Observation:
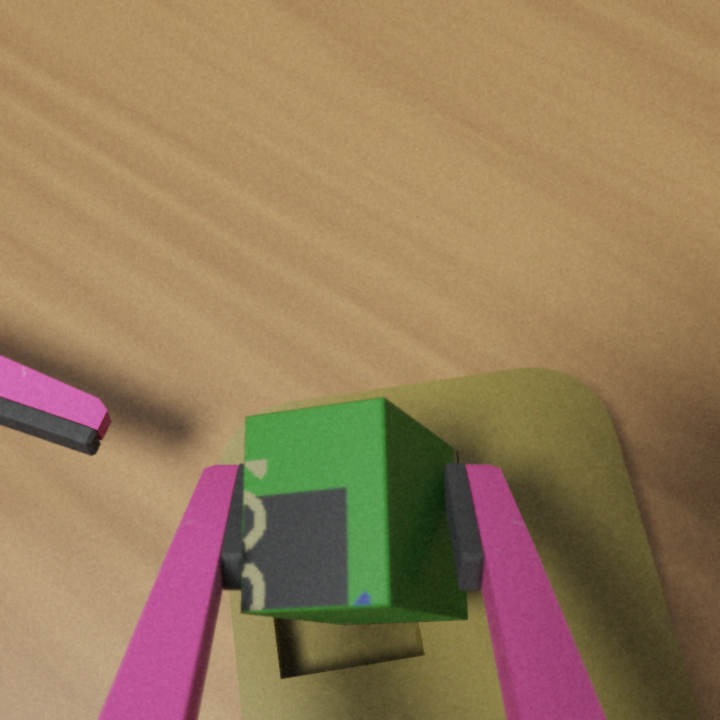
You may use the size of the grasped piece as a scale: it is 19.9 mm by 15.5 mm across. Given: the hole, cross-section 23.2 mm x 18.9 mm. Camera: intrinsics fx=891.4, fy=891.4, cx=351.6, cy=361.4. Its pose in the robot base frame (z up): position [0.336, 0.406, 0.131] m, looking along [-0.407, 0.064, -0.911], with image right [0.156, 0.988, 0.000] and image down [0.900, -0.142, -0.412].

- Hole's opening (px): (339, 577)
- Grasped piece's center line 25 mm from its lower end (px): (313, 504)
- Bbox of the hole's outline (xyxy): [259, 484, 424, 679]
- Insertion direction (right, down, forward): [0.00, 0.41, 0.91]
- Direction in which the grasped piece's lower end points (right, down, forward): [0.40, 0.30, 0.87]
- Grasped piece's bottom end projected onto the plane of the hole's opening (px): (397, 560)
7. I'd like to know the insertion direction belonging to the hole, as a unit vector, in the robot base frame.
[0.00, 0.00, -1.00]
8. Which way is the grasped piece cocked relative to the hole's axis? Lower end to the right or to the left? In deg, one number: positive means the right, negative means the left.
23
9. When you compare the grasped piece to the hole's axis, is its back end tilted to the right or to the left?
Left
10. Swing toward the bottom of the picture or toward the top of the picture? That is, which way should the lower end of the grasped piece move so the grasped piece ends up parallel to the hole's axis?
Down
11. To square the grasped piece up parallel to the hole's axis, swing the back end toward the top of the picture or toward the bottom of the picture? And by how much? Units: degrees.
Up, 5°
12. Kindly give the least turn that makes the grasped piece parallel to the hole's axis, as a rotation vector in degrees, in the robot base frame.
[-24, -1, 0]
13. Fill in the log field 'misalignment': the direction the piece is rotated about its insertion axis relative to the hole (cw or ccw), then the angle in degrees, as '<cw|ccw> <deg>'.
cw 9
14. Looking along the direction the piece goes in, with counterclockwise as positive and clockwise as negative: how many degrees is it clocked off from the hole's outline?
-9°
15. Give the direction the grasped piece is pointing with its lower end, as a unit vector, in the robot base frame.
[-0.02, 0.40, -0.91]
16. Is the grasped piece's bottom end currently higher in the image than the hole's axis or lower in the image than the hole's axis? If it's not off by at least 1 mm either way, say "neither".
Higher
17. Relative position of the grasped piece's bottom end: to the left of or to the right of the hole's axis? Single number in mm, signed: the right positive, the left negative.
7.8
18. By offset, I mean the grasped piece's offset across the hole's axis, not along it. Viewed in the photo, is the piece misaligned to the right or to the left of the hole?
Right
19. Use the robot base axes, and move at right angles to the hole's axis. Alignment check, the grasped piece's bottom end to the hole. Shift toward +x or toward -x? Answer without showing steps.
+x
